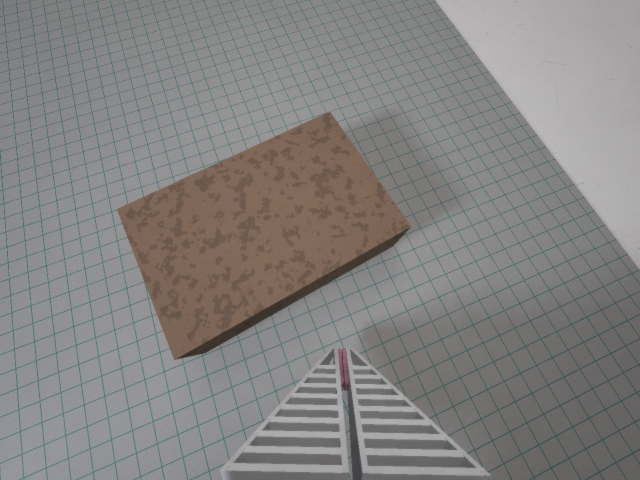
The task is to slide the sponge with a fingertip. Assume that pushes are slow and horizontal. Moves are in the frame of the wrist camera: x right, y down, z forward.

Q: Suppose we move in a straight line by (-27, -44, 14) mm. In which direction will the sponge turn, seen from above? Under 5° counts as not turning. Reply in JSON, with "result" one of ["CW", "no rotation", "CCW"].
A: {"result": "no rotation"}
